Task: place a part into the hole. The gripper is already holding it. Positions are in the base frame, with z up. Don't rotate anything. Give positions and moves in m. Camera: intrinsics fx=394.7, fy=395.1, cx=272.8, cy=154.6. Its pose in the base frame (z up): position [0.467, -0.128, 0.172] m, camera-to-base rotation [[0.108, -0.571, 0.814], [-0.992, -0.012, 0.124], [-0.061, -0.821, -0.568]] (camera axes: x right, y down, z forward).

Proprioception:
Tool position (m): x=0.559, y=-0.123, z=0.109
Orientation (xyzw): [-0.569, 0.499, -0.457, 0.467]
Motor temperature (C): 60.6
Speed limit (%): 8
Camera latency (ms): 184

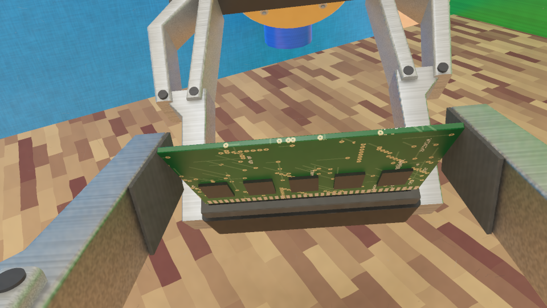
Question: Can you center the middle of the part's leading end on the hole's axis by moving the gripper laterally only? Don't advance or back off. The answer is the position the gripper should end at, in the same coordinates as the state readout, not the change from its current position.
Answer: x=0.561, y=-0.122, z=0.110
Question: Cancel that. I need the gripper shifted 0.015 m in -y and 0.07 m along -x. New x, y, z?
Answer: x=0.489, y=-0.138, z=0.109
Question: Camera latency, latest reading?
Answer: 184 ms
